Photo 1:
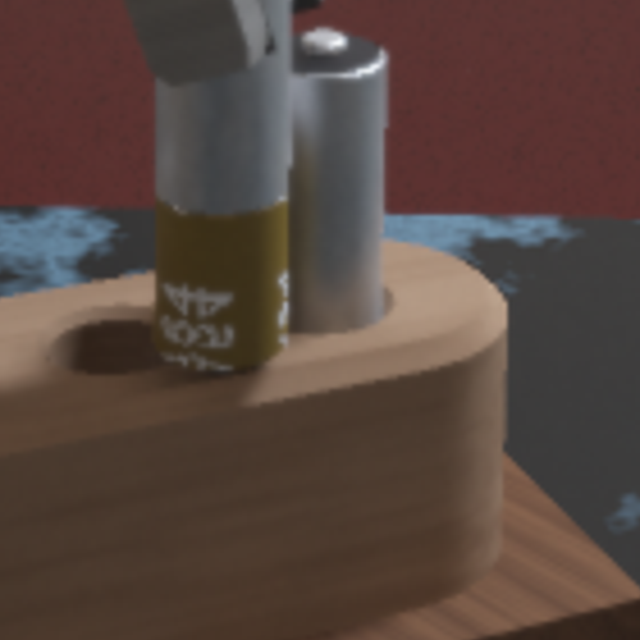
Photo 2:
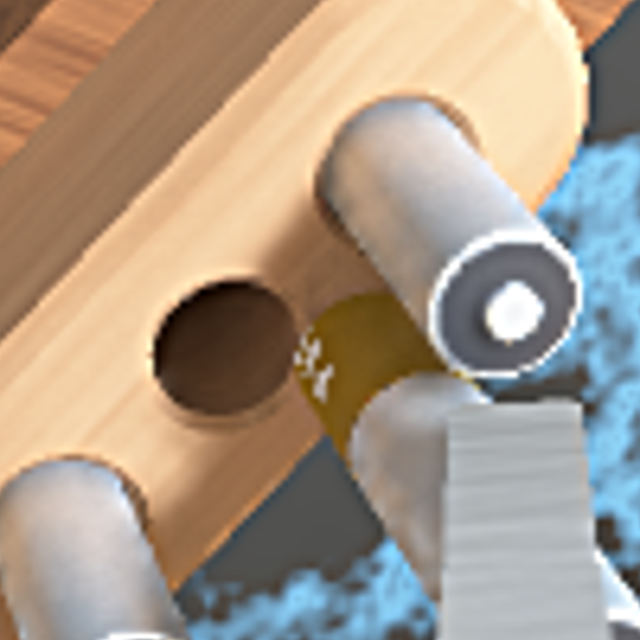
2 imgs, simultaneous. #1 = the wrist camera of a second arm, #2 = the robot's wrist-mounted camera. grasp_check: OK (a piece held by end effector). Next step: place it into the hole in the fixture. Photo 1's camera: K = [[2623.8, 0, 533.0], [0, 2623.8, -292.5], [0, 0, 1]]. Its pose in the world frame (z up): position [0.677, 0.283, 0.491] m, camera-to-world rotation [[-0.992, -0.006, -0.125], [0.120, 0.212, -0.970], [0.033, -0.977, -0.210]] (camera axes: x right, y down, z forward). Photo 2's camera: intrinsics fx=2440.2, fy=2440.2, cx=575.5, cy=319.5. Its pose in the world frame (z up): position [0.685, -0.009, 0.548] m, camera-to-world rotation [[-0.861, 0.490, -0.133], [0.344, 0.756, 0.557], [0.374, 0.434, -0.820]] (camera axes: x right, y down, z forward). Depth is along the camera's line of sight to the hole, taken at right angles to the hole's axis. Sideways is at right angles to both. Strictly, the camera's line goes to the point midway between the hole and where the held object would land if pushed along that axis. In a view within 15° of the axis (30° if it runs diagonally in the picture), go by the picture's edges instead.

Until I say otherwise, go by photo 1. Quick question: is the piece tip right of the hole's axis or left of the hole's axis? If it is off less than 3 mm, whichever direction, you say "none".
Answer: right
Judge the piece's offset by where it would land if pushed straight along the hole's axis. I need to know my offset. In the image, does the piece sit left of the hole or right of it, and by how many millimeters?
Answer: Right of it, 8.4 mm
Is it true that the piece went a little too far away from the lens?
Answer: No
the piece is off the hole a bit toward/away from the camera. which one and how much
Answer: toward, 4.7 mm
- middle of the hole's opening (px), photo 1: (115, 338)
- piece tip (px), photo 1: (220, 344)
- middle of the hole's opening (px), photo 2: (229, 354)
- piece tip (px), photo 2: (363, 354)
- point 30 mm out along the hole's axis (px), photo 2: (354, 570)
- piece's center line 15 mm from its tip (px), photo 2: (430, 452)
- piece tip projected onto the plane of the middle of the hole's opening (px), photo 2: (357, 345)
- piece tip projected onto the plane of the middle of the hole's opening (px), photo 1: (220, 362)
